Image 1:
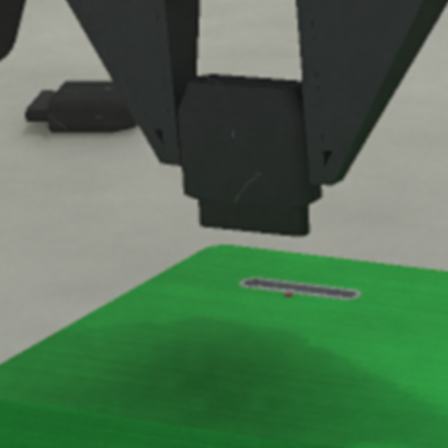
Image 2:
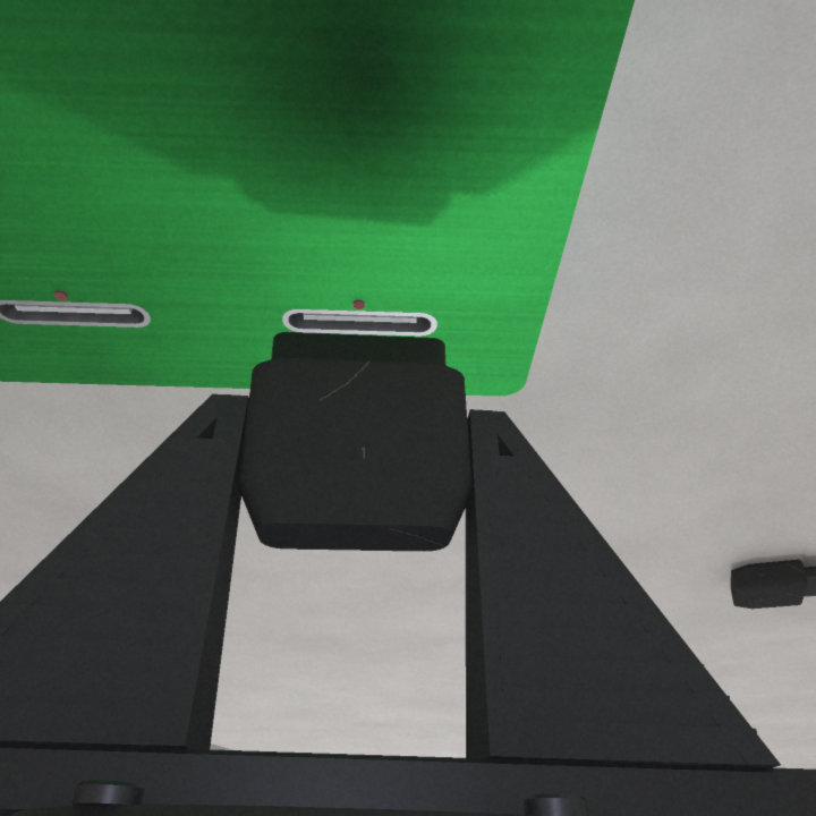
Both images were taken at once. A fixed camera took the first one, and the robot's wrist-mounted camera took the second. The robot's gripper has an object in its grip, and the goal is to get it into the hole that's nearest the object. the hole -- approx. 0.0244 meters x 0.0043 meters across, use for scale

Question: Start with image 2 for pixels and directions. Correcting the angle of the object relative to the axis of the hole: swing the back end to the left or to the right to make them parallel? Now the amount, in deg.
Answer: 2 degrees left
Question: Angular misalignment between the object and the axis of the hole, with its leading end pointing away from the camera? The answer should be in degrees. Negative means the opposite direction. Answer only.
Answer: 1
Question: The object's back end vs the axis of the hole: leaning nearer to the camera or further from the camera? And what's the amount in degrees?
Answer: 1 degree nearer
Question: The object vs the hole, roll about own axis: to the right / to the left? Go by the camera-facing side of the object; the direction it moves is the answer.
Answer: Right
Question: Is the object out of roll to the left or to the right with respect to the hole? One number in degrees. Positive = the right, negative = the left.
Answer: 3
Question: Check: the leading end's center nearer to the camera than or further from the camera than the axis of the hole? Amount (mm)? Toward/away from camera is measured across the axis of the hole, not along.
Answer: 16 mm nearer
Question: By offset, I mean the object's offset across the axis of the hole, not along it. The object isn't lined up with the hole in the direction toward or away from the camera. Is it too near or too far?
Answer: Too near
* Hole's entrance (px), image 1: (299, 288)
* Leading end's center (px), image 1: (254, 229)
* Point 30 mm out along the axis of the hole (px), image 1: (297, 142)
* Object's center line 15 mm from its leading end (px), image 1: (250, 154)
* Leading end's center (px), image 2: (359, 342)
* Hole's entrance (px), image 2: (359, 322)
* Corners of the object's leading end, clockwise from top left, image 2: (273, 330), (445, 337), (441, 354), (275, 348)
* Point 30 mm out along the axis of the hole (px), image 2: (349, 480)
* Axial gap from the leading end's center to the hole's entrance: 17 mm
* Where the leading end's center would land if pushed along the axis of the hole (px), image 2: (365, 255)
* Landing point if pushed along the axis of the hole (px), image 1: (255, 312)
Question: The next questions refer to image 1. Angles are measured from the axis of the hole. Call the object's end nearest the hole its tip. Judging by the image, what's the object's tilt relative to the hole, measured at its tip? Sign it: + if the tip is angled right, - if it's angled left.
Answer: 2°
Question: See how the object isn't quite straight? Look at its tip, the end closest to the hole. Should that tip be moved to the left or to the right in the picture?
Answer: Left
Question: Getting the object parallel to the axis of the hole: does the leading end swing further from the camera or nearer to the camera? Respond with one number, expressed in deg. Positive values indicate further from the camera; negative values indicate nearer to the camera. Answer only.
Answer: 0
